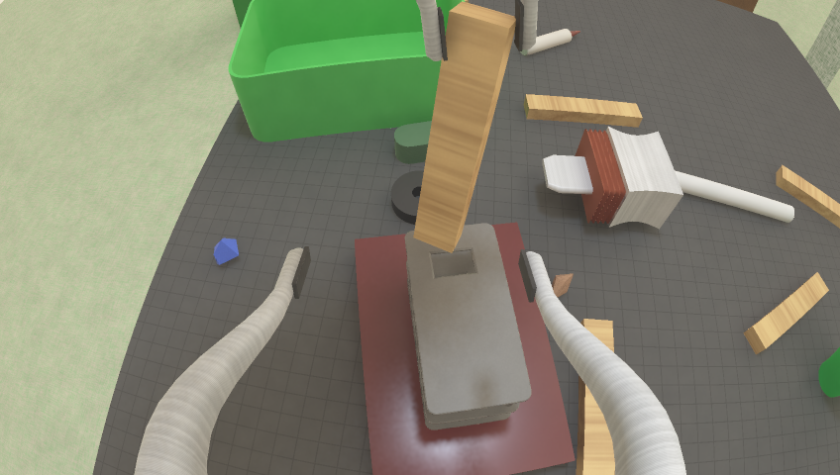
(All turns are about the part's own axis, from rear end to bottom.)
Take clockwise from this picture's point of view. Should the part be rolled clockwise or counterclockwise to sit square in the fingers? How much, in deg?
30.2 degrees counterclockwise
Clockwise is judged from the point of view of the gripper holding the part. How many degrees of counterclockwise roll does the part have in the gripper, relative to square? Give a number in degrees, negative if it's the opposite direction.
-30.2
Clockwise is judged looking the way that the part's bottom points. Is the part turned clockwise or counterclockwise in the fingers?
clockwise
